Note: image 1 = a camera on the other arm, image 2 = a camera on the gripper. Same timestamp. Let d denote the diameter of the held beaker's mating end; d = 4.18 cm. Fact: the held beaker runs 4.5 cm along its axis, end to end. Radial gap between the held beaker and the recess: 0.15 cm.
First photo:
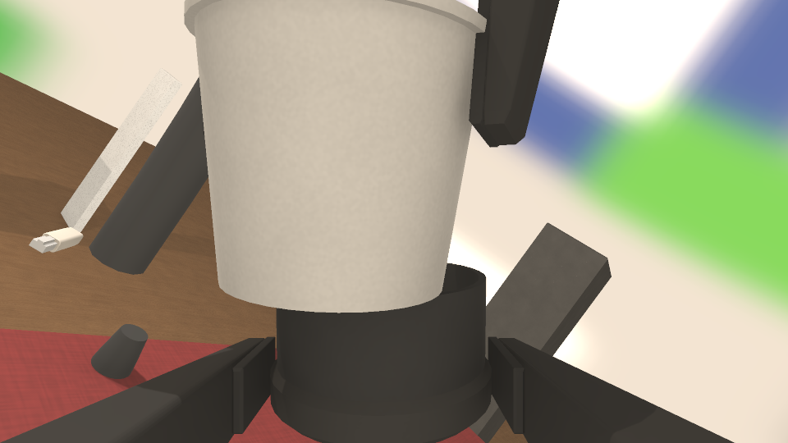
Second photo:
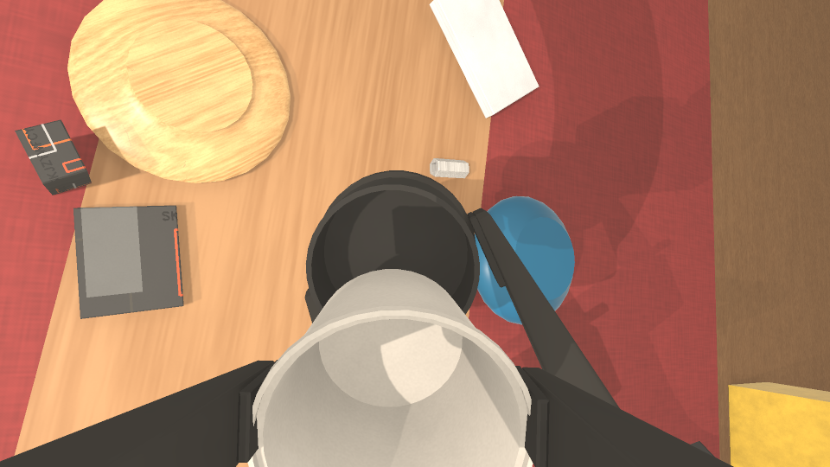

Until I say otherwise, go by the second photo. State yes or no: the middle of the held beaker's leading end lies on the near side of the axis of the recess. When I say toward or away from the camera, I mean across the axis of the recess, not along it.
no

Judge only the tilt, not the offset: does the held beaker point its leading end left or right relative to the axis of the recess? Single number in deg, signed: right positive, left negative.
-4

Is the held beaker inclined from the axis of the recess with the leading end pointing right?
no

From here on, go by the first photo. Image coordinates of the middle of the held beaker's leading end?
[334, 279]

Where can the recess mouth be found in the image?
[381, 274]

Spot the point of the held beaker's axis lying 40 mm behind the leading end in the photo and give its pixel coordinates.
[344, 68]

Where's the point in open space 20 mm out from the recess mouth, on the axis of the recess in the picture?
[381, 187]

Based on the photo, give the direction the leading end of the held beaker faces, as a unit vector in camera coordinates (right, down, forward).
[-0.06, 0.99, 0.10]

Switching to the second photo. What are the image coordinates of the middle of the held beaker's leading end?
[391, 340]

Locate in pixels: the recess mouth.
[392, 271]

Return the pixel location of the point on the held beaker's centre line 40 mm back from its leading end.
[393, 428]

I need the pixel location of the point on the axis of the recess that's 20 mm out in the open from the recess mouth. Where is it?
[388, 296]

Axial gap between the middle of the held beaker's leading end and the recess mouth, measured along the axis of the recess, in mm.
2.1 mm

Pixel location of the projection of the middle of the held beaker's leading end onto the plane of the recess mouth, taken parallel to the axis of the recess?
[391, 337]

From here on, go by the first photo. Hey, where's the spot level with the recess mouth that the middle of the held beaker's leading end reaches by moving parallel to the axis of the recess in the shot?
[334, 290]

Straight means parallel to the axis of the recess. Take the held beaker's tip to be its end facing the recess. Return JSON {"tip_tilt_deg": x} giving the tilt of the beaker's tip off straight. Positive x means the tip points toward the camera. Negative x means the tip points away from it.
{"tip_tilt_deg": -2}

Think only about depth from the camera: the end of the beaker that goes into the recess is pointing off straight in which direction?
Away from the camera

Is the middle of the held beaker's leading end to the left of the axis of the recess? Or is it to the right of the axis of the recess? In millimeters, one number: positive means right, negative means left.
-10.0

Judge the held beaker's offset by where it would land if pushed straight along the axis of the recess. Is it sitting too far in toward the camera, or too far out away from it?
Too far in toward the camera
